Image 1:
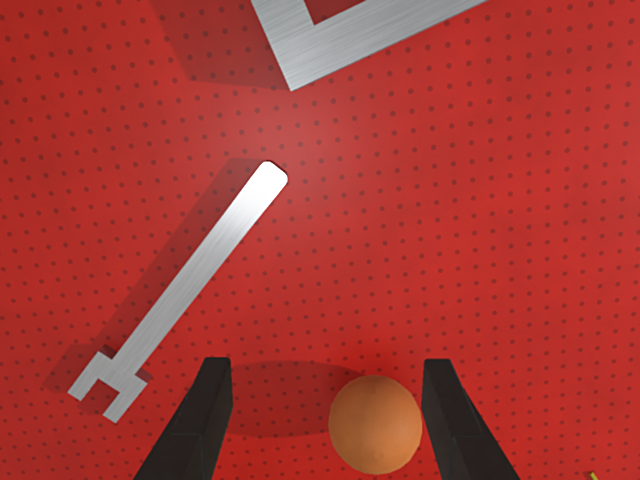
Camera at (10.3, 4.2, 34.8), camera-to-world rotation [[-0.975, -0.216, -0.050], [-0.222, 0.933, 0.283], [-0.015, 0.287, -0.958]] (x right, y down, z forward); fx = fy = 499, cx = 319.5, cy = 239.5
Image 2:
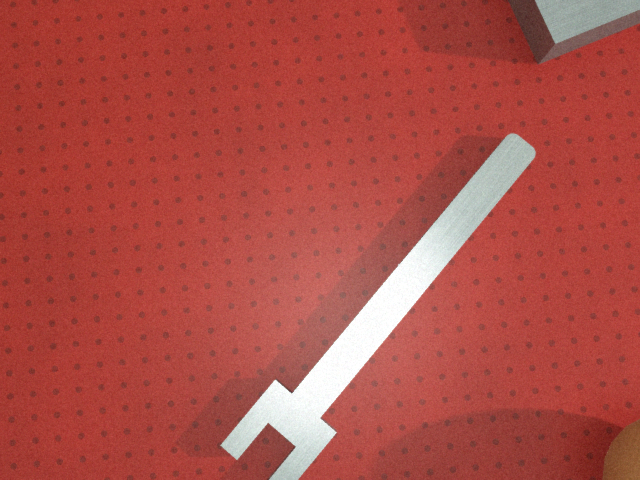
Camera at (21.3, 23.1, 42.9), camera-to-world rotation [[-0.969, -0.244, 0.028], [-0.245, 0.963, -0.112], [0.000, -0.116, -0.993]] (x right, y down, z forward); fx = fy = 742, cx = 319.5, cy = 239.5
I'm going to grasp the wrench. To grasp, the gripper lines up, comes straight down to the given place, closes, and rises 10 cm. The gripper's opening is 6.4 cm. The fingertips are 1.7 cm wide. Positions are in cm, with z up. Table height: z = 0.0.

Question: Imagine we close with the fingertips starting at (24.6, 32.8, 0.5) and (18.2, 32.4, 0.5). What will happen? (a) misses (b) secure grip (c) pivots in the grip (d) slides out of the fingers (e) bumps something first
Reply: c

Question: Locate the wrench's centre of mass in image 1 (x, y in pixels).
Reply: (171, 305)
